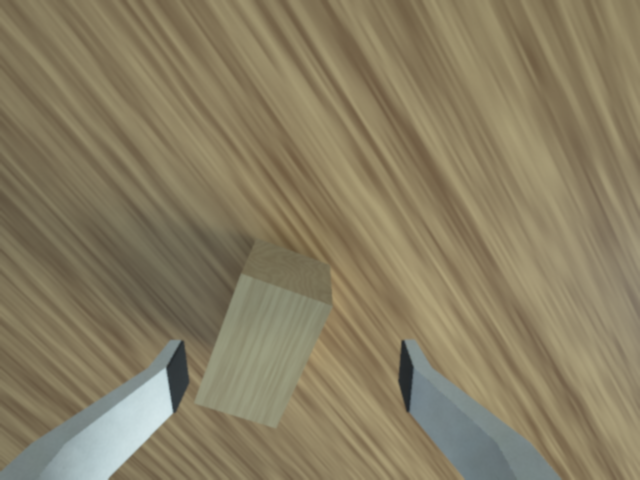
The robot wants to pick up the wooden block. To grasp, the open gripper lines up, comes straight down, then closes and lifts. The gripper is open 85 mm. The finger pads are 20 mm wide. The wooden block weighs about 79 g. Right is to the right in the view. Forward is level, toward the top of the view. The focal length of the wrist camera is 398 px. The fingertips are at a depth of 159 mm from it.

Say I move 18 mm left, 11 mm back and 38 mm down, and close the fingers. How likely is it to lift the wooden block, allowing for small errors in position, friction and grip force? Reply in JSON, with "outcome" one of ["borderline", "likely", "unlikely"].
{"outcome": "likely"}

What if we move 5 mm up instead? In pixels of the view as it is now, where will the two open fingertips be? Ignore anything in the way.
(183, 369) and (402, 369)

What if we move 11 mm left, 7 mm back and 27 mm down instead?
(183, 338) and (364, 338)

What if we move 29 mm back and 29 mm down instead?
(212, 374) and (384, 374)

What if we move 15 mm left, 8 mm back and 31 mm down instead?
(177, 336) and (355, 335)
